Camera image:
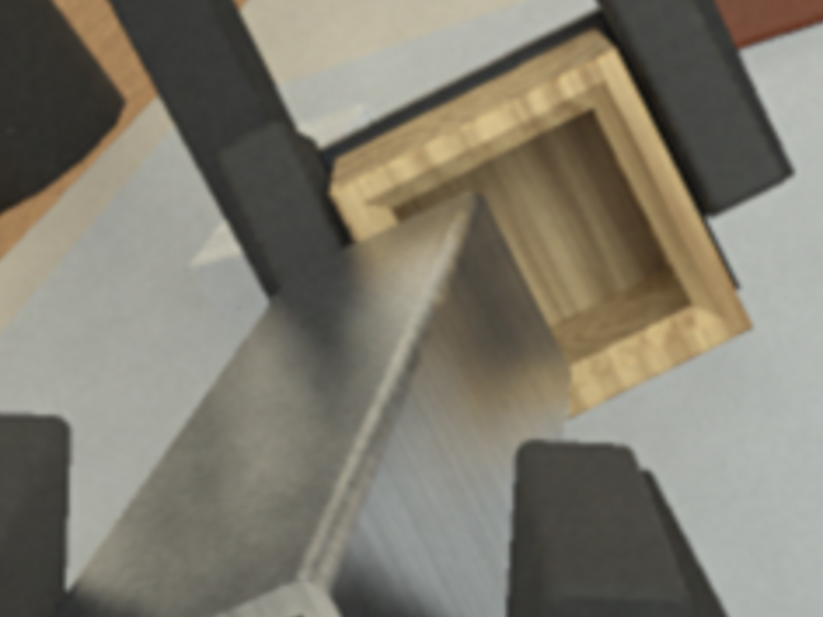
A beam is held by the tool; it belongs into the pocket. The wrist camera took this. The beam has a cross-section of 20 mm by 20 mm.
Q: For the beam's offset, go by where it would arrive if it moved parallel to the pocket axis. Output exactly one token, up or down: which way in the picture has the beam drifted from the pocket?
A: down
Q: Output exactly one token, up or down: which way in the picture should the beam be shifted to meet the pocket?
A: up
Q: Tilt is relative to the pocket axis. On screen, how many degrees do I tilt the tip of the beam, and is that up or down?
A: 2.1°, down
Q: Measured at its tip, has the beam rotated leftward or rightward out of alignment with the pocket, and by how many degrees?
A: Rightward, 6.7°
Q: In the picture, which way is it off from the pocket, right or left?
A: left
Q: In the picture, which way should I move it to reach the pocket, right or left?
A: right
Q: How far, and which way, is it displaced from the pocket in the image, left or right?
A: 10.4 mm left
